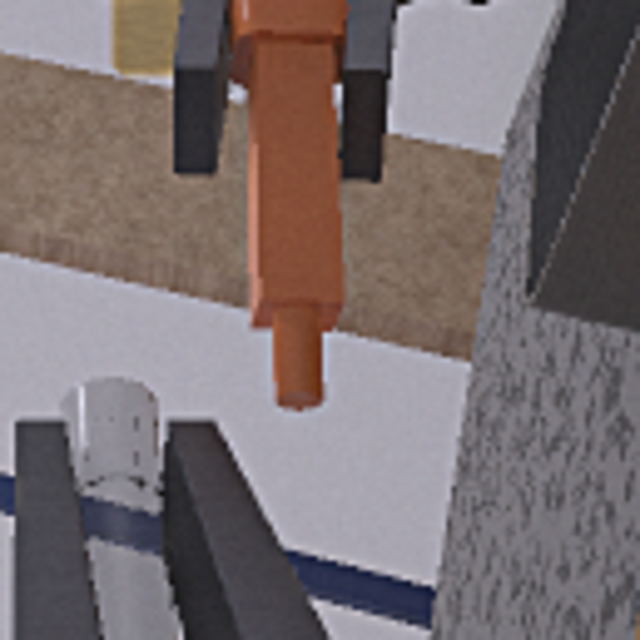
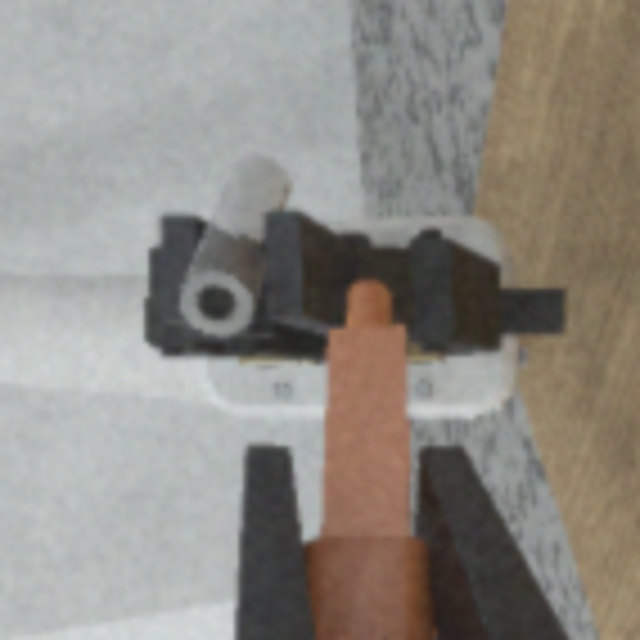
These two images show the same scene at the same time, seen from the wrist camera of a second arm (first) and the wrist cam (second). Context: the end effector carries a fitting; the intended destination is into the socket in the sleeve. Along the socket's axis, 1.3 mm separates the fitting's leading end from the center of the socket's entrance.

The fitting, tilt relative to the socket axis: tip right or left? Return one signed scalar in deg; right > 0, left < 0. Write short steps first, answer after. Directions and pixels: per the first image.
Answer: Tip at (299, 401)
50 mm back along its center line: (288, 52)
If it were straight, that would be at (250, 92)
The difference has a component of 39.7 px right
At about 7.58 px/mm, that's 39.7 / 7.58 = 5.2 mm
Its back end leans asin(5.2 / 50) = 6° that way, so its tip points left
So: -6
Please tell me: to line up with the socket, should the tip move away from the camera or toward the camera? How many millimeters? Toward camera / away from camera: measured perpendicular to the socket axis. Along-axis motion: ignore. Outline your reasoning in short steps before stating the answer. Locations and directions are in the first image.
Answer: The first image: tip at (299, 401), socket at (107, 403)
The second image: tip at (368, 295), socket at (216, 303)
Let g be the gap along the axis, d the offset away from the first image's camera, and s the offset to the right in the first image
s ≈ 21.9 mm
In the first image it looks -1.1 mm out along the axis: 0.85 g - 0.53 d + 0.04 s = -1.1
In the second image it looks -8.3 mm out along the axis: 0.56 g - 0.8 d - 0.2 s = -8.3
Solving: g = 1.3 mm, d = 5.8 mm
So: 5.8 mm toward
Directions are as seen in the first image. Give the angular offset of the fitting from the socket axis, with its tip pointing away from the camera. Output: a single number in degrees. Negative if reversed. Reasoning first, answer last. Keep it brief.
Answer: Tip at (299, 401)
50 mm back along its center line: (288, 52)
If it were straight, that would be at (250, 92)
The difference has a component of 39.6 px toward the camera
At about 5.17 px/mm, that's 39.6 / 5.17 = 7.7 mm
Its back end leans asin(7.7 / 50) = 9° that way, so its tip points away from the camera
So: 9
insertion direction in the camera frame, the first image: [0.00, 0.79, -0.61]
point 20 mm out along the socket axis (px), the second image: (188, 382)
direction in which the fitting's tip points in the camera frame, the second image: [0.10, -0.65, 0.76]
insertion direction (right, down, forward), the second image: [0.20, -0.51, 0.84]
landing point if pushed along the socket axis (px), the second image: (369, 290)
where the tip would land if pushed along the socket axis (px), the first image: (300, 411)
